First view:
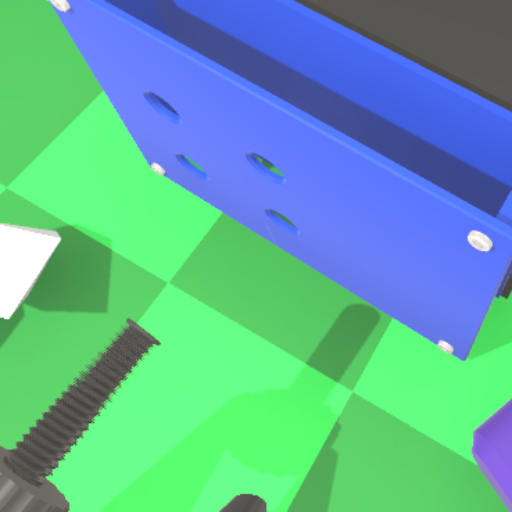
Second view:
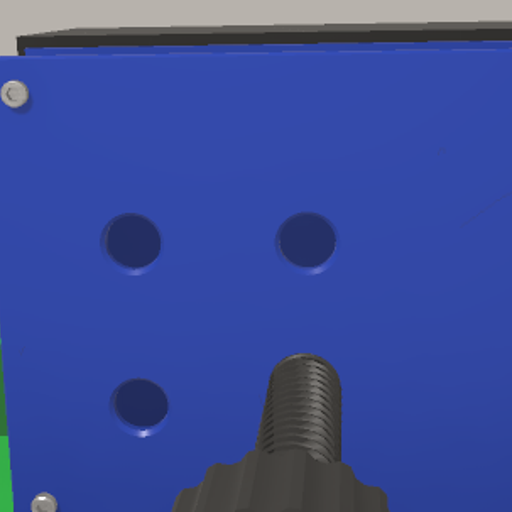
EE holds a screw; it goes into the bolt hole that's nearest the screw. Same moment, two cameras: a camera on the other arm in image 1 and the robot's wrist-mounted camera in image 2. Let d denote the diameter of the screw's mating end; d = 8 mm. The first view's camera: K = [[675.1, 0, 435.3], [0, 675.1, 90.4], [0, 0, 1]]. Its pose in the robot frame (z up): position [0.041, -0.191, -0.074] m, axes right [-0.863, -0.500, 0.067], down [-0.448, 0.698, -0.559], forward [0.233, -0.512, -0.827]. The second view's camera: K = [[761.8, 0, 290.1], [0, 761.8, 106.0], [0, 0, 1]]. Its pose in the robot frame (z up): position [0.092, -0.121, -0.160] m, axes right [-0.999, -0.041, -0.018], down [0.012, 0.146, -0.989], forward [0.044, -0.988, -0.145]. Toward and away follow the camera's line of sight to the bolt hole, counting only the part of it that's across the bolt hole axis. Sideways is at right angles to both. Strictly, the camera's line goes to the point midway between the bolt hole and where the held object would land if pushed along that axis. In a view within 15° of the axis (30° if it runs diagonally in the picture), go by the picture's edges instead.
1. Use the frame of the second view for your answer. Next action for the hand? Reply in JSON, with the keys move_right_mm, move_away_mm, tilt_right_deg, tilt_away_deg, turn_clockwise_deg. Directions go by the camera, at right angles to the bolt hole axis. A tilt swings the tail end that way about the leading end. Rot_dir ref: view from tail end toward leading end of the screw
{"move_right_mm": -0.6, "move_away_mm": -3.7, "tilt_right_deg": 2, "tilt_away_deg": 0, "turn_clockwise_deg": 0}
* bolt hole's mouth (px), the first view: [265, 168]
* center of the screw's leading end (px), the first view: [144, 330]
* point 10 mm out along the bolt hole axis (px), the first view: [233, 207]
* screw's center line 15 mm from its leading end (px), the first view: [78, 407]
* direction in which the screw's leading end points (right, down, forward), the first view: [0.53, -0.68, 0.50]
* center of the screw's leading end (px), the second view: [305, 385]
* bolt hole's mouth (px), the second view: [307, 243]
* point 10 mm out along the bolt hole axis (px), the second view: [306, 266]
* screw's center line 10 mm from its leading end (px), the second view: [299, 440]
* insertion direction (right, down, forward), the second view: [0.04, -0.15, 0.99]
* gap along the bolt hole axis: 35.8 mm
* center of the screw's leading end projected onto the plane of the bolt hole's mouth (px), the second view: [310, 267]
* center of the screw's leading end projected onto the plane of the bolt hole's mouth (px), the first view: [269, 177]
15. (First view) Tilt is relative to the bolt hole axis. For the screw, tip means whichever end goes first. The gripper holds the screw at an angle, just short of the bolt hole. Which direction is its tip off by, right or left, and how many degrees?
Right, 2 degrees
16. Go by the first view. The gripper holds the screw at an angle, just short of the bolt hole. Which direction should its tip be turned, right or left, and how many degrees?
Left, 2 degrees
